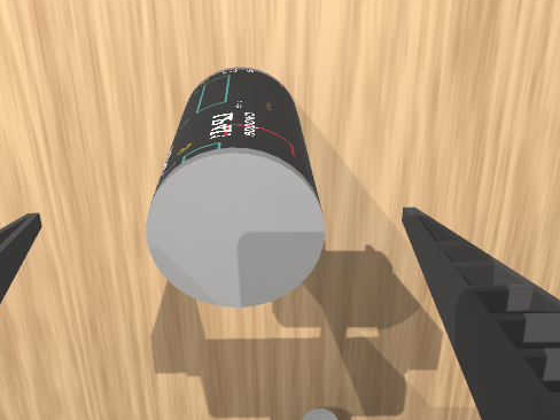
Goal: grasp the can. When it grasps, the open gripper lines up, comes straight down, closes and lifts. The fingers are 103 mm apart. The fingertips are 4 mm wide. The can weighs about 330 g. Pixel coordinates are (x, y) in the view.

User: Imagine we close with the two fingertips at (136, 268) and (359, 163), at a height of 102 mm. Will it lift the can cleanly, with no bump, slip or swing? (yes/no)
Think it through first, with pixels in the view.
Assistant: Way in: clear.
The fingers overlap it by 20 mm from their tips.
Width at the pads: 65 mm
Once gripped, the pads press on it head-on.
Weight: about 330 g
Center of mass: (238, 167), 5 mm horizontally from the middle of where it's gripped
The pads can hold that.
Answer: yes
